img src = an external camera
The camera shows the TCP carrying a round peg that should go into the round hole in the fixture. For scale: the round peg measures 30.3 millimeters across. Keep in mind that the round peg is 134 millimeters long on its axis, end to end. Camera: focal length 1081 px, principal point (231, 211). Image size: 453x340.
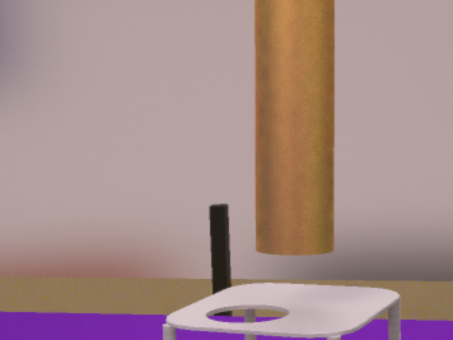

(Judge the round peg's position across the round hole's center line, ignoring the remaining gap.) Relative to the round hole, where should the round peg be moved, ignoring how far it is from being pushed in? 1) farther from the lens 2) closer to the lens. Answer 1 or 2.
2
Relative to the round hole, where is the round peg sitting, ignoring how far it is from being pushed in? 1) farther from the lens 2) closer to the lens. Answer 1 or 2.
1
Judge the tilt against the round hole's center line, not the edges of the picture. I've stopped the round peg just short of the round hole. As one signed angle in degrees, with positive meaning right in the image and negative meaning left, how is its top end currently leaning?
2°
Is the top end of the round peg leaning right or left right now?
Right
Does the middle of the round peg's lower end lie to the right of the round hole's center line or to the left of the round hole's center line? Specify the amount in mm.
Right, 19 mm
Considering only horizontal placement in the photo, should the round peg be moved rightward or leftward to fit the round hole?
It should be moved leftward.
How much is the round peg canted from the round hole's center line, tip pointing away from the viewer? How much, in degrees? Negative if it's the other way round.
-1
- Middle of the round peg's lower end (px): (294, 250)
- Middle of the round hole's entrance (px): (247, 313)
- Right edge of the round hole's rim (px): (289, 312)
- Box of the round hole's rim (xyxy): [205, 304, 289, 322]
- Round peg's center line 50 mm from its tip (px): (294, 120)
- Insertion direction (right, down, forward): [0.04, 0.99, 0.12]
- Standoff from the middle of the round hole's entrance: 23 mm
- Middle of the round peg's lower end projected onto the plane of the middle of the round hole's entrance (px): (296, 308)
